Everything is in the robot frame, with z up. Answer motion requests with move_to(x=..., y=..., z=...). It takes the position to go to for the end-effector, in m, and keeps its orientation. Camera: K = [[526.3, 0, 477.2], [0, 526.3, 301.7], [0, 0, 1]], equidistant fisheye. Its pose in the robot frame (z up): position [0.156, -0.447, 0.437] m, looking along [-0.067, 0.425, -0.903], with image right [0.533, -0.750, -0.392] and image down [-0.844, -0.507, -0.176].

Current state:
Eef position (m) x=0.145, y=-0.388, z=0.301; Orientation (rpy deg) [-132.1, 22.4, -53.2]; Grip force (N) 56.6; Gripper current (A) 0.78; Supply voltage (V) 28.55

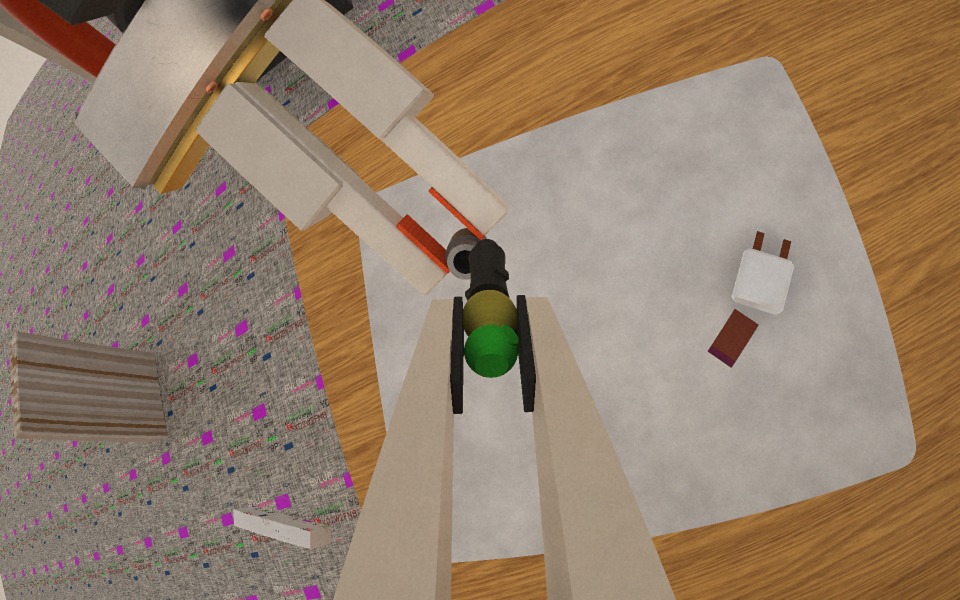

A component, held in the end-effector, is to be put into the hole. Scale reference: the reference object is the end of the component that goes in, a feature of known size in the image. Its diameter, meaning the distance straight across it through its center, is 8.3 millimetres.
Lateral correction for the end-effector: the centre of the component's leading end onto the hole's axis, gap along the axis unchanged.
move_to(x=0.137, y=-0.384, z=0.301)
